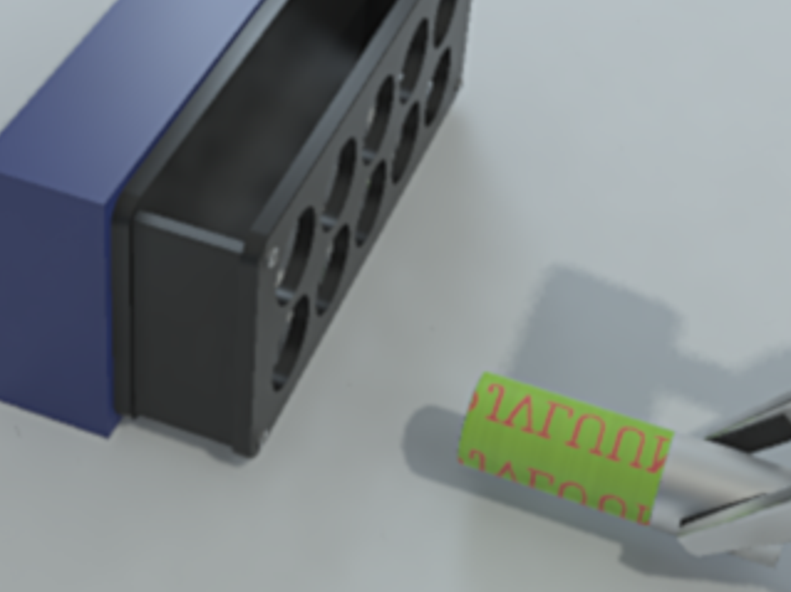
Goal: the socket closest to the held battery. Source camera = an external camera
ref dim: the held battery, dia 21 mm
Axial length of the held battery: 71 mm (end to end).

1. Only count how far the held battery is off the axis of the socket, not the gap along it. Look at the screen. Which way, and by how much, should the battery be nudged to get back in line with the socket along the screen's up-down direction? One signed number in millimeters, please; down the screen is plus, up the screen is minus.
-3.3 mm
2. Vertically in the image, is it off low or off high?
Low
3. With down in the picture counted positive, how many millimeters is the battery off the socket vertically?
3.3 mm
